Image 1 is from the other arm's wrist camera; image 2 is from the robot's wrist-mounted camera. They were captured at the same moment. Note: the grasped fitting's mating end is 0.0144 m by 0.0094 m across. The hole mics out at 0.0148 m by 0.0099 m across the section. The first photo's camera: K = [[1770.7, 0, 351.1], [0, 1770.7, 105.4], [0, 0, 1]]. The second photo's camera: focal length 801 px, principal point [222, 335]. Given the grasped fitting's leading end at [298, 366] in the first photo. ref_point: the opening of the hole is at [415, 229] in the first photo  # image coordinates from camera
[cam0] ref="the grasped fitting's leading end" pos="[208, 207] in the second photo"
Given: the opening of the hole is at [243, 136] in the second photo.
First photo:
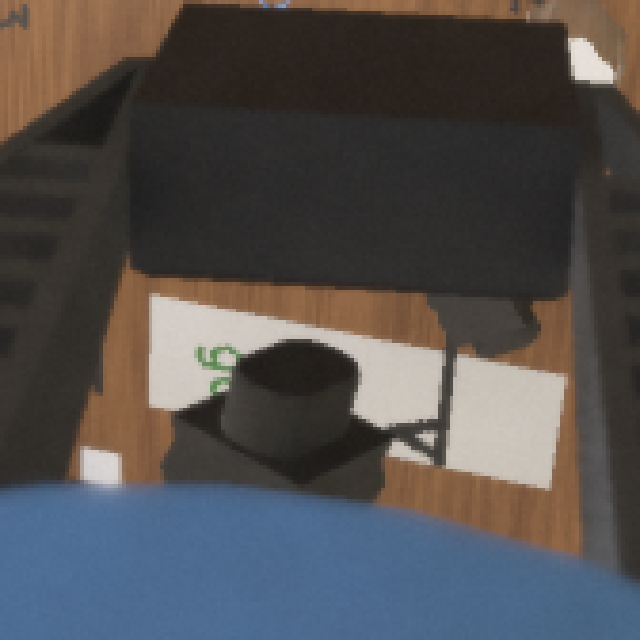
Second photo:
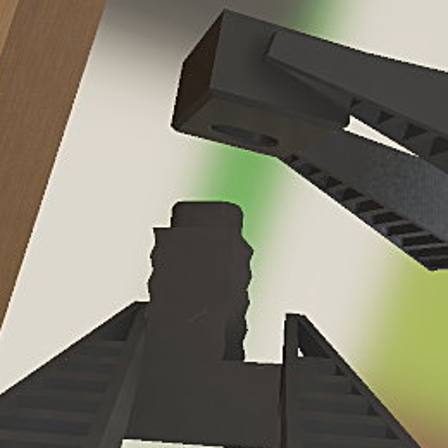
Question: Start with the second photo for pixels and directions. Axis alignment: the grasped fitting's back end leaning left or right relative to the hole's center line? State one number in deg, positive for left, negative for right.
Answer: -5.6
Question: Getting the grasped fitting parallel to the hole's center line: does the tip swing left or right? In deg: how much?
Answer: Right, 5.6°
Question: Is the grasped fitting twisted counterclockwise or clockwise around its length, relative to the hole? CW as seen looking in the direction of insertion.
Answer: Counterclockwise
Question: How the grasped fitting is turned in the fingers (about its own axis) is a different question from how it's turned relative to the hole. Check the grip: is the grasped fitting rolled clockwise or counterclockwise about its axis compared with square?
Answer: Counterclockwise
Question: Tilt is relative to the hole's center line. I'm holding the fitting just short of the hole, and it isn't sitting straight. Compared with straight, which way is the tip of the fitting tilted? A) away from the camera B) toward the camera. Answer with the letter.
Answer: A
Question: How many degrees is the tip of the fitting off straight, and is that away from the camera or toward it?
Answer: 8.8°, away from the camera
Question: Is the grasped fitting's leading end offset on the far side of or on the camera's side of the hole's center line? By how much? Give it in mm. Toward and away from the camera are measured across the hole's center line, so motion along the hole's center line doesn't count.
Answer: Camera's side, 12 mm
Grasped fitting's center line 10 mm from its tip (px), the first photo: [278, 455]
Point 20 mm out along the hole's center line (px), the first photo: [405, 423]
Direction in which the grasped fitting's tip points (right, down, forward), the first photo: [0.21, -0.93, -0.29]
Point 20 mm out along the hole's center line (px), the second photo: [226, 226]
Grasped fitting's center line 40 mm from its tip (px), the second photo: [190, 405]
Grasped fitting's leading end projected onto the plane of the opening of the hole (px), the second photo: [225, 117]
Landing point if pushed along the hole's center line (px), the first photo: [303, 191]
